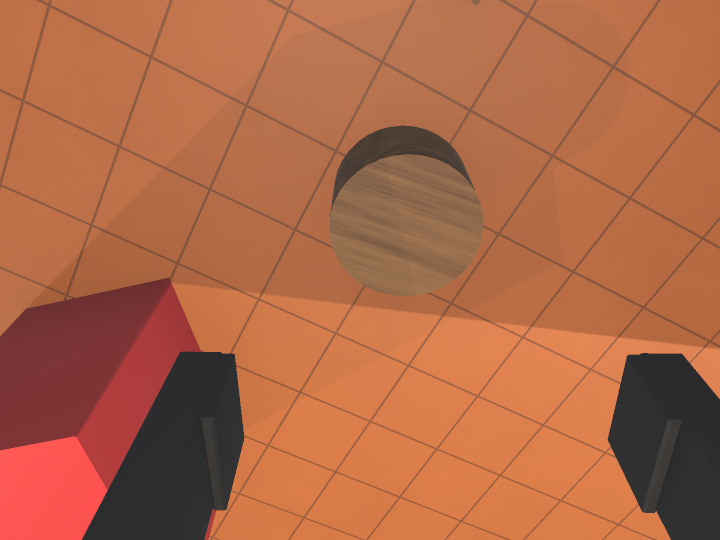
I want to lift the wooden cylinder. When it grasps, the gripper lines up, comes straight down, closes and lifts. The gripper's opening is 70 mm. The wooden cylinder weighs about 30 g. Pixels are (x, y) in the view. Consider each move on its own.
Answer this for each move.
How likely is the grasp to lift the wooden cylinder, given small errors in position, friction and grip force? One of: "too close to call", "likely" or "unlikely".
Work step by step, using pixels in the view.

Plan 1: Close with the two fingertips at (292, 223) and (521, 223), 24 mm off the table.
Way in: clear.
The fingers overlap it by 7 mm from their tips.
Width at the pads: 44 mm
Once gripped, the pads press on it head-on.
Weight: about 30 g
Center of mass: (403, 209), 1 mm horizontally from the middle of where it's gripped
The pads can hold that.
Answer: likely

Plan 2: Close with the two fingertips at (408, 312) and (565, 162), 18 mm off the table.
Way in: clear.
The fingers overlap it by 13 mm from their tips.
They only catch its edge, so the first finger pushes it aside.
Answer: unlikely

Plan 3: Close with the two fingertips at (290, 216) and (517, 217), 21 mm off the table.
Way in: clear.
The fingers overlap it by 10 mm from their tips.
Width at the pads: 44 mm
Once gripped, the pads press on it head-on.
Weight: about 30 g
Center of mass: (403, 209), 0 mm horizontally from the middle of where it's gripped
The pads can hold that.
Answer: likely

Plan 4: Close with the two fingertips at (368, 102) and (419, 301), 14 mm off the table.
Way in: clear.
The fingers overlap it by 17 mm from their tips.
Width at the pads: 44 mm
Once gripped, the pads press on it head-on.
Weight: about 30 g
Center of mass: (403, 209), 3 mm horizontally from the middle of where it's gripped
The pads can hold that.
Answer: likely

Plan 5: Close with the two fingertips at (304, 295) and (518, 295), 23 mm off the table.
Way in: clear.
The fingers overlap it by 9 mm from their tips.
They meet a corner or a slope.
That's too steep for friction to hold.
Answer: unlikely

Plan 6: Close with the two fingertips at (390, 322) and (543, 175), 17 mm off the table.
Way in: clear.
The fingers overlap it by 14 mm from their tips.
They meet a corner or a slope.
That's too steep for friction to hold.
Answer: unlikely

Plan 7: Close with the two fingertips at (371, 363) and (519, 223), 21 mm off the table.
Way in: clear.
The fingers overlap it by 10 mm from their tips.
They only catch its edge, so the first finger pushes it aside.
Answer: unlikely

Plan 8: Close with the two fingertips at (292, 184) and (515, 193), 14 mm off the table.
Way in: clear.
The fingers overlap it by 17 mm from their tips.
Width at the pads: 44 mm
Once gripped, the pads press on it head-on.
Weight: about 30 g
Center of mass: (403, 209), 6 mm horizontally from the middle of where it's gripped
The pads can hold that.
Answer: likely
